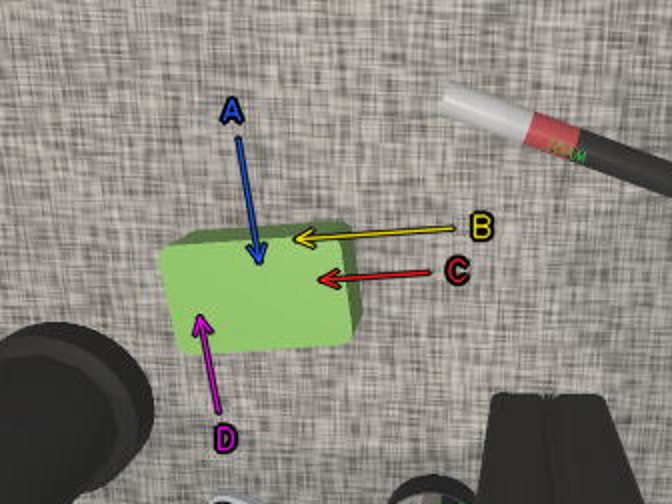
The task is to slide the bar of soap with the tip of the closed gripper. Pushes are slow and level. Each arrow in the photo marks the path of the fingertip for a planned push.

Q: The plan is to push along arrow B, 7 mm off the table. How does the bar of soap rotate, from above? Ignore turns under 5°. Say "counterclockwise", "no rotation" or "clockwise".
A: counterclockwise
